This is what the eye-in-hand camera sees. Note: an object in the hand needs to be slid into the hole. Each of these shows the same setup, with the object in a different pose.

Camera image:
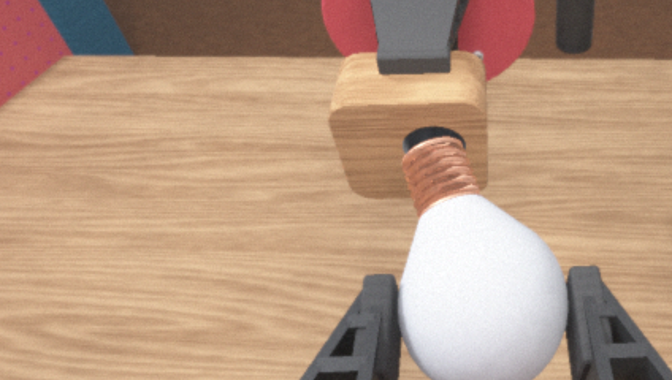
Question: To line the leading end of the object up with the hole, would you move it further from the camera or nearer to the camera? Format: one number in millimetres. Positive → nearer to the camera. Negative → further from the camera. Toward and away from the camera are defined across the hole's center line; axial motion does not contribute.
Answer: -6.0

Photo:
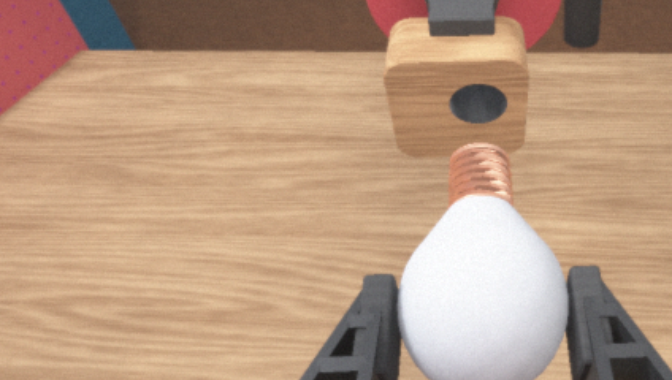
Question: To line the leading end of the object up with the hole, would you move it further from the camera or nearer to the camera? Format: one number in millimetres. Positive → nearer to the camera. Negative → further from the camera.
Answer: 0.0

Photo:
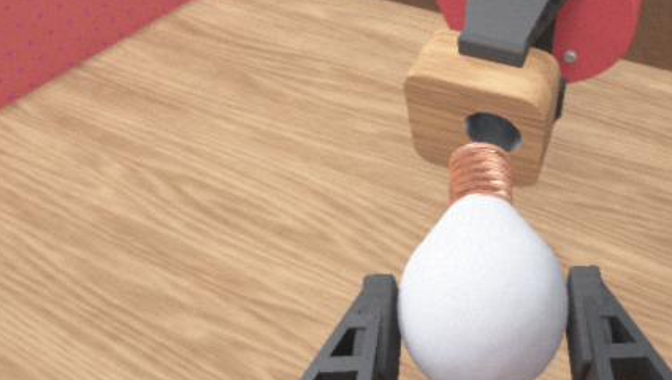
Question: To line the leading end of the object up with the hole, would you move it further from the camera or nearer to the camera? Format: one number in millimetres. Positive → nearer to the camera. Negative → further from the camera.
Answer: -1.8

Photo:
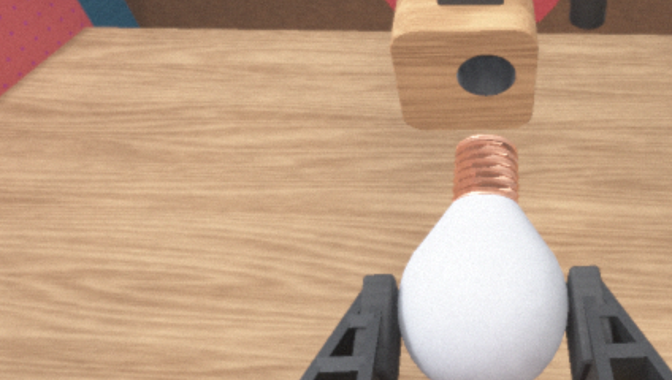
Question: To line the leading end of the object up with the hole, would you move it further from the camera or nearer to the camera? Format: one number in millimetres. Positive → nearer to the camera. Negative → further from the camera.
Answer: 2.3

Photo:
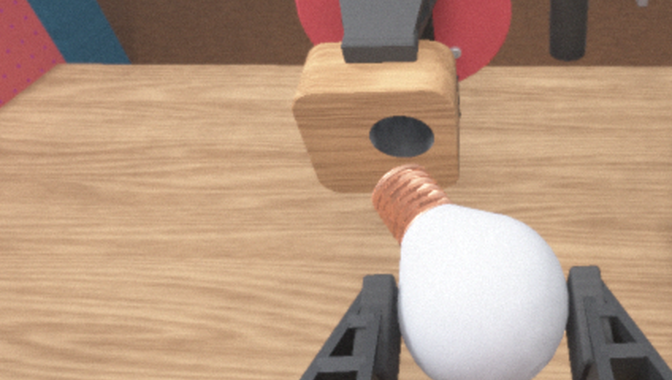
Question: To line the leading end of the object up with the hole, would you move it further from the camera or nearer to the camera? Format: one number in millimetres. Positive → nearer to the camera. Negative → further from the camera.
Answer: 6.5

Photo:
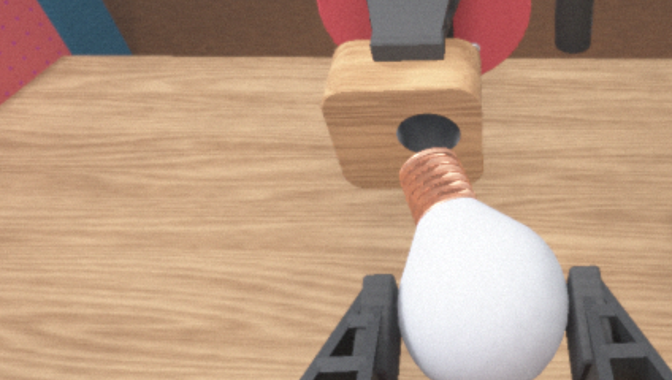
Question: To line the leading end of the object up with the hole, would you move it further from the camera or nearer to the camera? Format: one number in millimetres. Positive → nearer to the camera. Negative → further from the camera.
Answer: 2.8

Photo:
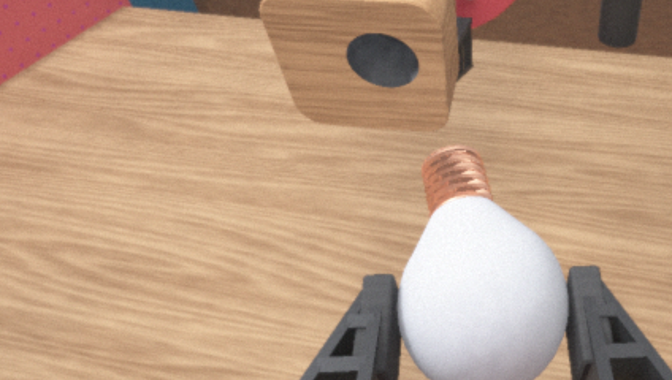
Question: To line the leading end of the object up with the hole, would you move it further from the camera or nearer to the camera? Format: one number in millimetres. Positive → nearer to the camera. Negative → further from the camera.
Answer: 25.3

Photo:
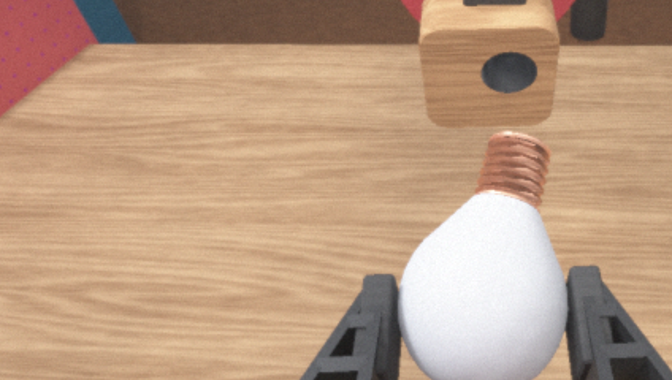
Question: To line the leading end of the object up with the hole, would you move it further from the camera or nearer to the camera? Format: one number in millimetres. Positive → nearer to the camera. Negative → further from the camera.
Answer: -4.8
